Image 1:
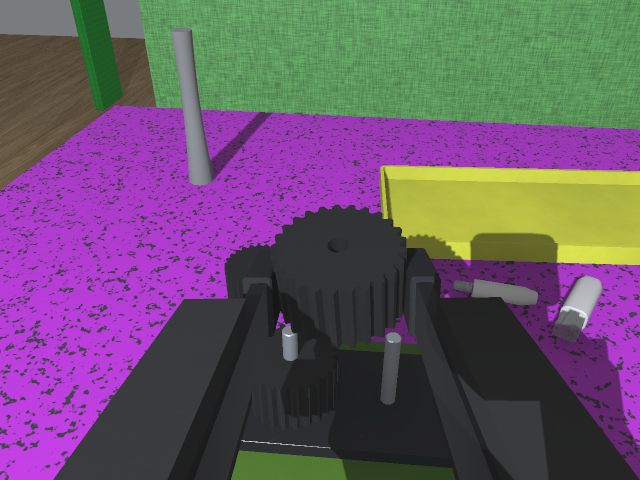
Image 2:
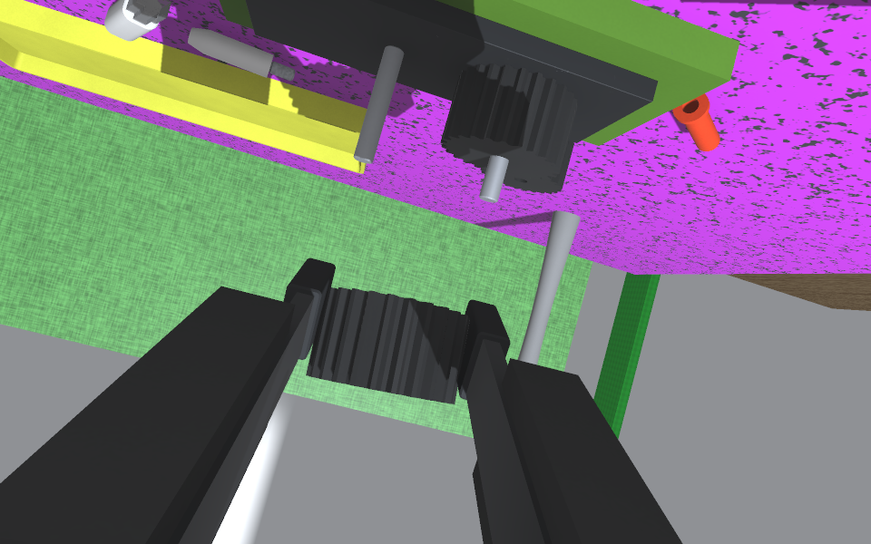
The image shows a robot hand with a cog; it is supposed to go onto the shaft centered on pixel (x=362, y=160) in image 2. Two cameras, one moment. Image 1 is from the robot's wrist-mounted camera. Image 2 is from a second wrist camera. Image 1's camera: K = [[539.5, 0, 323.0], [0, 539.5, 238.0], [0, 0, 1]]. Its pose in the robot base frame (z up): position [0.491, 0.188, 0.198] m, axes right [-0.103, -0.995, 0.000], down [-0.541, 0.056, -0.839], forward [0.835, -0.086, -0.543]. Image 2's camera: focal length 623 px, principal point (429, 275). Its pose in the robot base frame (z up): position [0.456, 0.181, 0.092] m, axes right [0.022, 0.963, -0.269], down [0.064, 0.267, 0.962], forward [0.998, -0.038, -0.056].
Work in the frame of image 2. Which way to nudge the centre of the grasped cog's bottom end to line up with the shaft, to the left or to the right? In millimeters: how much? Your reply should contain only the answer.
Left, 20 mm
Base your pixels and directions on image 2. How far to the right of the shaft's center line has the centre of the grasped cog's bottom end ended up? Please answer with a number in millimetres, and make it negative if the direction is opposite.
20
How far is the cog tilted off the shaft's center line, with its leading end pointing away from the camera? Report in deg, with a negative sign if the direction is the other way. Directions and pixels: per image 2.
7
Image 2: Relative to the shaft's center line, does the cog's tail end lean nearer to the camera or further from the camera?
Nearer
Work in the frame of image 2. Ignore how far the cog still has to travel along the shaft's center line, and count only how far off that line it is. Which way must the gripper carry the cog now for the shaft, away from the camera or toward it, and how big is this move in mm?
Away from the camera, 26 mm.
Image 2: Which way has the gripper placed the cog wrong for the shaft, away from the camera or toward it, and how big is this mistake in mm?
Toward the camera, 26 mm.
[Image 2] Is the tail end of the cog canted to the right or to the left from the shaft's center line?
Right
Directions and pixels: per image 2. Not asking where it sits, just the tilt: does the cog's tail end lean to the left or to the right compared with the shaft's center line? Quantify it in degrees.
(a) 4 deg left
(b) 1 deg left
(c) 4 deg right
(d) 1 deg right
c
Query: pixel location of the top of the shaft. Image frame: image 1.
(393, 336)
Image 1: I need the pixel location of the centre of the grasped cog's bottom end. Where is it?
(342, 299)
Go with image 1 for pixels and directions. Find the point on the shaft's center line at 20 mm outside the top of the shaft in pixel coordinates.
(397, 296)
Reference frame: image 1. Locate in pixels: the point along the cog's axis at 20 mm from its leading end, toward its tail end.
(338, 250)
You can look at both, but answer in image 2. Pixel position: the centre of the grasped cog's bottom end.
(397, 305)
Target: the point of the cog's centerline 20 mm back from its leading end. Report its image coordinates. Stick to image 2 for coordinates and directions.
(382, 381)
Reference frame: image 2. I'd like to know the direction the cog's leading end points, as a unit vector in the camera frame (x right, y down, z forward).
[0.19, -0.97, 0.17]
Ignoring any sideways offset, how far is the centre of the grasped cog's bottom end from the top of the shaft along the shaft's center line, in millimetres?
39 mm
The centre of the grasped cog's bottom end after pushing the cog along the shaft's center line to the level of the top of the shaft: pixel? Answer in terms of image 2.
(437, 162)
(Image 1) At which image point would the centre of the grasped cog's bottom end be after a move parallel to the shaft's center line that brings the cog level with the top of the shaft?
(340, 386)
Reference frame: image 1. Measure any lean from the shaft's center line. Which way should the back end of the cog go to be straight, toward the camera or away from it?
Away from the camera, by 8°.
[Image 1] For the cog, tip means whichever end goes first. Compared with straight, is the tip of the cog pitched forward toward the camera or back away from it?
The tip is pitched back away from the camera.
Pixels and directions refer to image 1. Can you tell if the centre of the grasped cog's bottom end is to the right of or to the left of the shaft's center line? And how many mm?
Left, 18 mm
